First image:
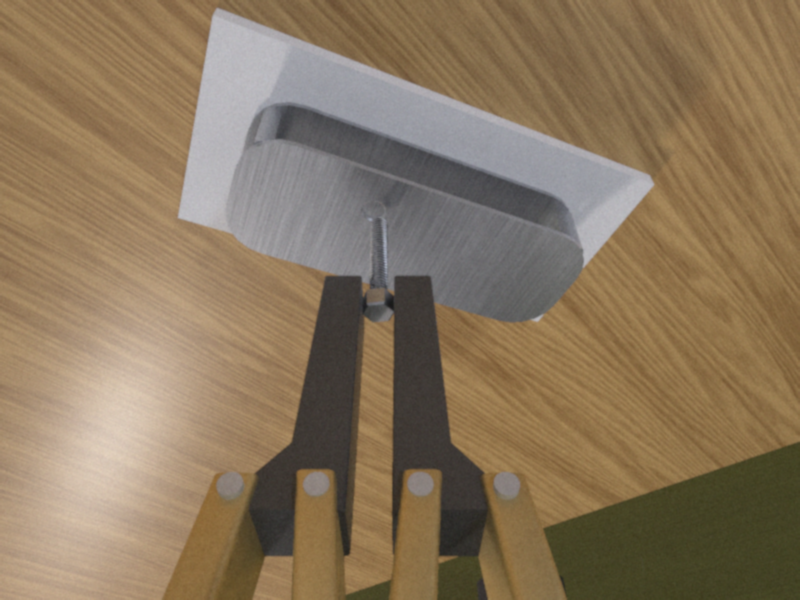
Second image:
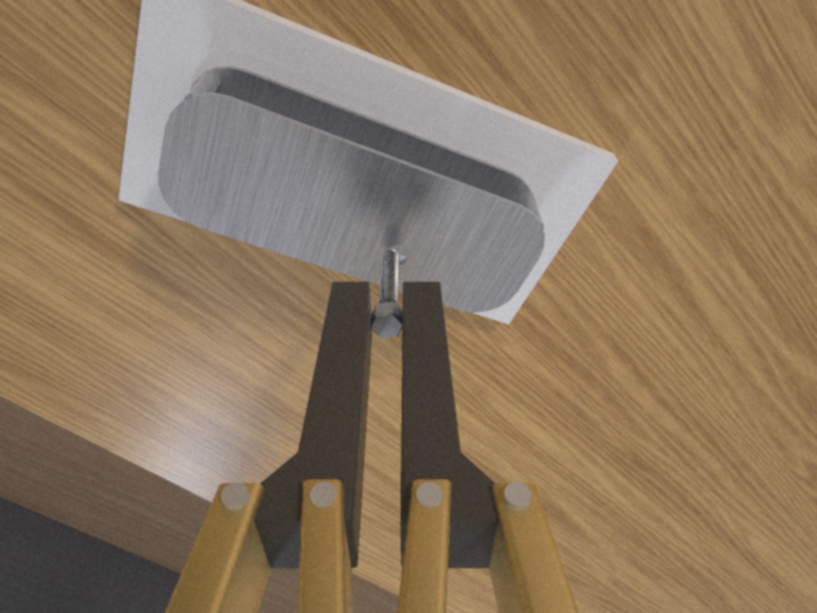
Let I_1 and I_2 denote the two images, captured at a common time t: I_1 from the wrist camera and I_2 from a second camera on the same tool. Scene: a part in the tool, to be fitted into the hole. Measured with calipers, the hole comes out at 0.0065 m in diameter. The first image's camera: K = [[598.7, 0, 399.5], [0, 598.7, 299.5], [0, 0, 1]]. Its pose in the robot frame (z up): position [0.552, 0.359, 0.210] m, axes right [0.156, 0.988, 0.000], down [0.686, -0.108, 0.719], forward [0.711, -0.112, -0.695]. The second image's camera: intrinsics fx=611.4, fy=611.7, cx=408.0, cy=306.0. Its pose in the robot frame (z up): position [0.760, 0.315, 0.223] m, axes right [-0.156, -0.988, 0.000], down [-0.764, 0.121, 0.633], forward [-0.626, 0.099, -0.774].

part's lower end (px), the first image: (379, 223)
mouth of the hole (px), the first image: (373, 211)
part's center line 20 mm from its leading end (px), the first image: (378, 273)
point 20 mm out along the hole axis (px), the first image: (371, 257)
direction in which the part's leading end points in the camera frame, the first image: [-0.01, -0.76, 0.65]
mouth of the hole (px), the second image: (397, 255)
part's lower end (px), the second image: (391, 256)
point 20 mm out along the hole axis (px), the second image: (396, 296)
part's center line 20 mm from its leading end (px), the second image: (388, 294)
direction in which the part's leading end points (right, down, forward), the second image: [0.01, -0.59, 0.81]
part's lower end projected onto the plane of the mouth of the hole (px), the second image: (391, 250)
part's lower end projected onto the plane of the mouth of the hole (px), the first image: (379, 216)
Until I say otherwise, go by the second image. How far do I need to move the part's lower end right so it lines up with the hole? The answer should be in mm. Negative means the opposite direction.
1.8
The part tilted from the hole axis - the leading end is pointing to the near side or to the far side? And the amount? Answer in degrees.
3.2° to the far side
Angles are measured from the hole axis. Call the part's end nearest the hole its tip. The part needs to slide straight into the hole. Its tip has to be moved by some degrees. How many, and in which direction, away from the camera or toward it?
3.2 degrees, toward the camera.
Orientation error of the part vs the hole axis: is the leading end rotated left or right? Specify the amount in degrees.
0.9° right
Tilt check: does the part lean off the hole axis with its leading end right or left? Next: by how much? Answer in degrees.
0.9° right
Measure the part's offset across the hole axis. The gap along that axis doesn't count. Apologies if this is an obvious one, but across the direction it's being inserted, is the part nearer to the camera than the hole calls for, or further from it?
nearer
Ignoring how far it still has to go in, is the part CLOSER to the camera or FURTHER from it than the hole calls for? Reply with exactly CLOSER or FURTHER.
CLOSER
